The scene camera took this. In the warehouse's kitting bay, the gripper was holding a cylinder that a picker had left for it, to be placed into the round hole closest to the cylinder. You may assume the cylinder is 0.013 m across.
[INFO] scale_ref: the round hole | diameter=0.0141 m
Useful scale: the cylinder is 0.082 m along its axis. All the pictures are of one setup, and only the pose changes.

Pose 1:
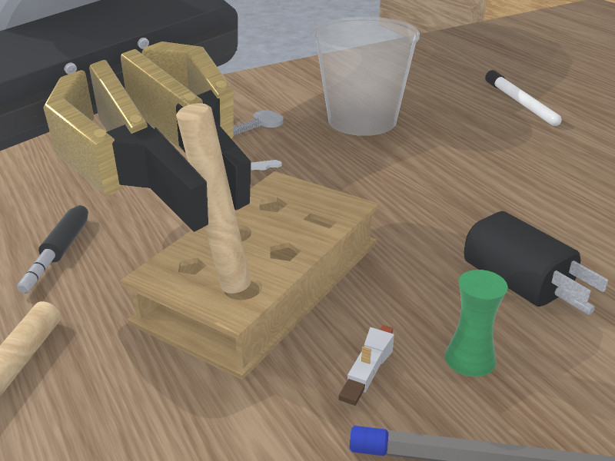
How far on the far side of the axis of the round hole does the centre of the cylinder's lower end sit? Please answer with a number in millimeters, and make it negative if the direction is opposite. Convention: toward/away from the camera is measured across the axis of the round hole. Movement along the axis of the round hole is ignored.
-0.2
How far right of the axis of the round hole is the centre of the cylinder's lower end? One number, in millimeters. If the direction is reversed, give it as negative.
-2.8

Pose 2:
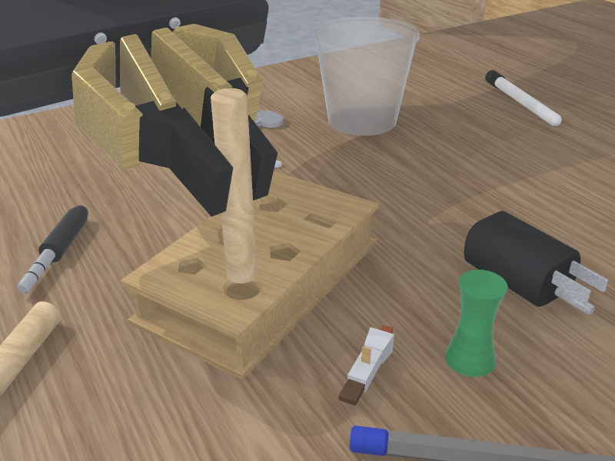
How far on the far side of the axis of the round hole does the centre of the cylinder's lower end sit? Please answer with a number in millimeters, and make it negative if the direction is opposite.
0.0
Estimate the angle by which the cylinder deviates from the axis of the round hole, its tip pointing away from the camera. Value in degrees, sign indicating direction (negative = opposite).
0
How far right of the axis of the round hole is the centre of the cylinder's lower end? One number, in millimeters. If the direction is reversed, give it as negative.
0.0

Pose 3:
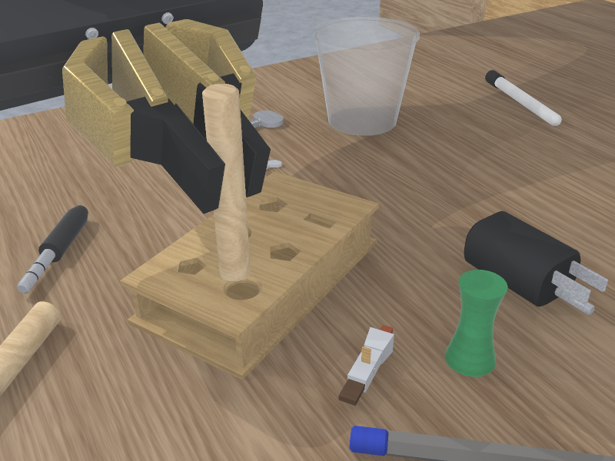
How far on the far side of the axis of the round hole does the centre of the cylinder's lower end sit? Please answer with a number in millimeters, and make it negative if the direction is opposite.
-1.7
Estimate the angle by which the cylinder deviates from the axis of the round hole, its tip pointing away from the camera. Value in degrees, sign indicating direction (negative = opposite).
0
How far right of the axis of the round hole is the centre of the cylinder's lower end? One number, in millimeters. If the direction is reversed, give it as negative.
-2.7

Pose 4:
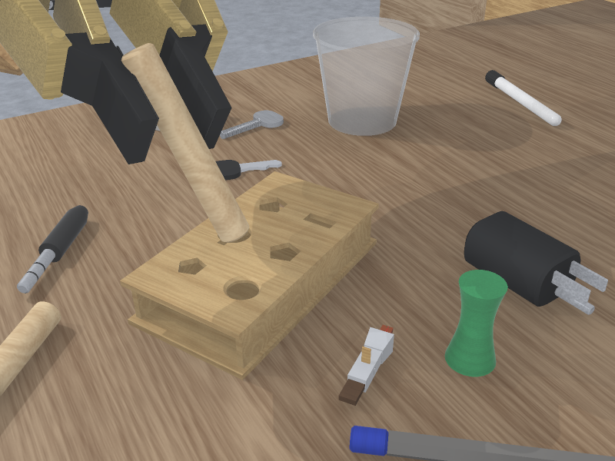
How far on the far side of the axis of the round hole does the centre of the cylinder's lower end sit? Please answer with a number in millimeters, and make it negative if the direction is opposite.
+1.9
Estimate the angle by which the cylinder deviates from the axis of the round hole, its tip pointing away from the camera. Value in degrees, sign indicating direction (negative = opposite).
-9
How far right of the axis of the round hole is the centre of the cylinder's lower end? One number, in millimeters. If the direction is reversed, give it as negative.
-1.1

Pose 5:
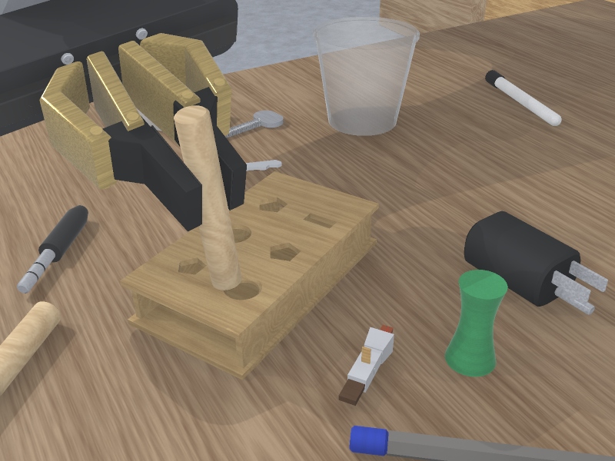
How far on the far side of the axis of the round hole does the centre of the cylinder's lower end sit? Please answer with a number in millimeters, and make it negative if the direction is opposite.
+4.1
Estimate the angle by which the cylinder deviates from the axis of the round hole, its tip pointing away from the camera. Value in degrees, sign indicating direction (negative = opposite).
+3
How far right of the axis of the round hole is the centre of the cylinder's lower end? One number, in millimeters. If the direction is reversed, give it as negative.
-6.5

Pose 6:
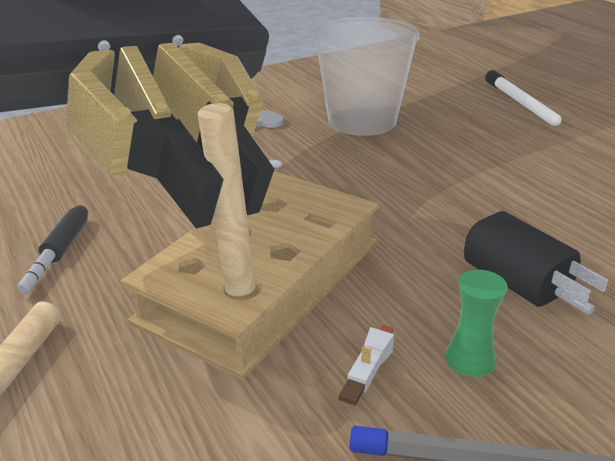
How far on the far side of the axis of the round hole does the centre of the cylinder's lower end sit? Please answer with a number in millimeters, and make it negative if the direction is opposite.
-2.2
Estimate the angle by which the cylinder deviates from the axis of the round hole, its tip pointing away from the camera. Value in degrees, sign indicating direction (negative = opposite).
-1
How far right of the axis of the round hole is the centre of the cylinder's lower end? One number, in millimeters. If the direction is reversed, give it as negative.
-1.0

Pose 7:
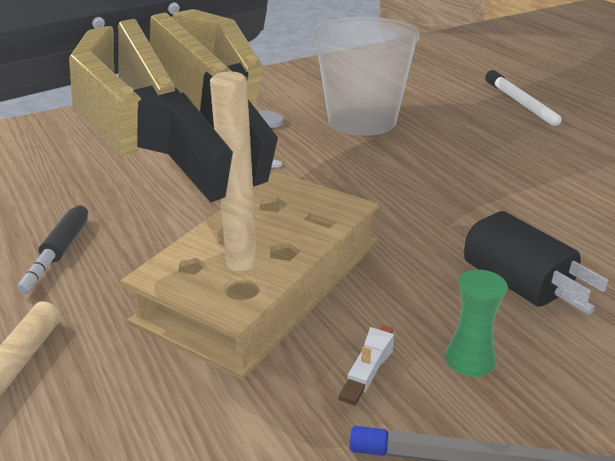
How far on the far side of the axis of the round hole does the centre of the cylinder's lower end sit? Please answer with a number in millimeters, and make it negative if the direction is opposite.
-0.2
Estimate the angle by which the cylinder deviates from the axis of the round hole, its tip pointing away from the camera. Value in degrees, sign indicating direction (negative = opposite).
0
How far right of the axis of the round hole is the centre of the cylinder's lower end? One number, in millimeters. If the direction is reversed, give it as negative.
+0.3

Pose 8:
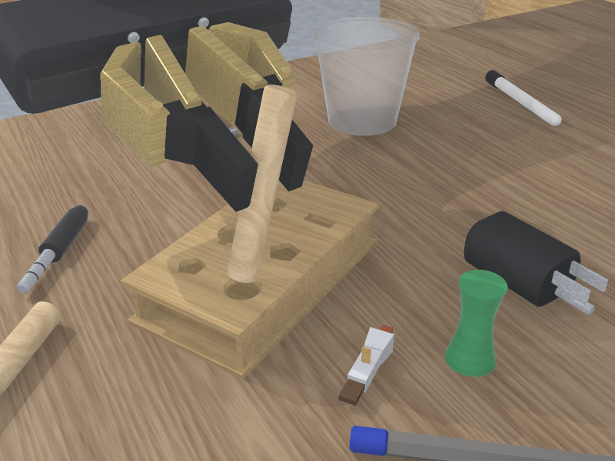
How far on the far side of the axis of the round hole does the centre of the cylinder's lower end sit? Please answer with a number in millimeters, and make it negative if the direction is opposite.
+0.2
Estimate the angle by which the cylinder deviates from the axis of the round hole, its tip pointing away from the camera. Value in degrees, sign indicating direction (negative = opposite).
-10
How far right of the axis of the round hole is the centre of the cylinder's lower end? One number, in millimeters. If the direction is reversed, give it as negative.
-0.2
